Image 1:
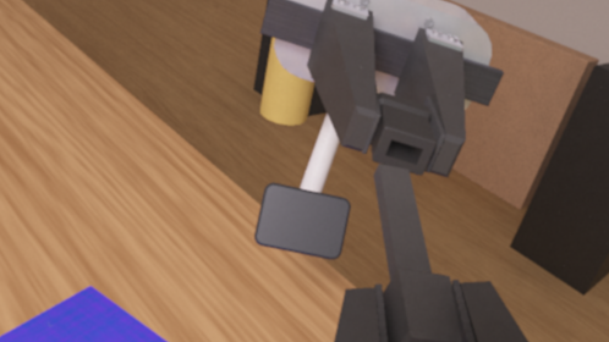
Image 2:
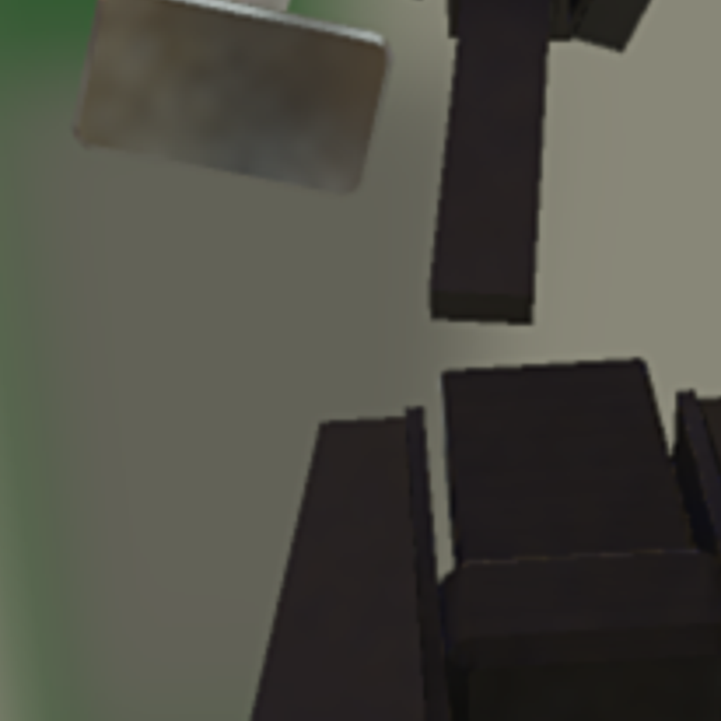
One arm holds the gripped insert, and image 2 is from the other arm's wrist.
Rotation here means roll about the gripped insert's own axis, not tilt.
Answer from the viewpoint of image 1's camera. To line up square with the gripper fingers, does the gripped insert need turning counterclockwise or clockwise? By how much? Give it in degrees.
counterclockwise, 22.2°
